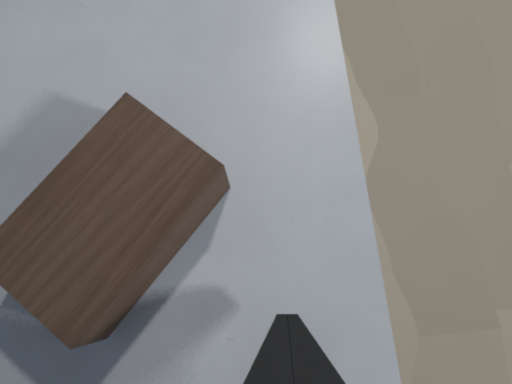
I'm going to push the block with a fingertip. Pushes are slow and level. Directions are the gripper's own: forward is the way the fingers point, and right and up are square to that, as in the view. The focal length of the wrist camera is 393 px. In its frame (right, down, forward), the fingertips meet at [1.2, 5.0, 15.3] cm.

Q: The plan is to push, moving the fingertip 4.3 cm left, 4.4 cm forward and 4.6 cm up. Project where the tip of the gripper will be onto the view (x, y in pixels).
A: [183, 165]

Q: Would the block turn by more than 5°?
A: Yes.
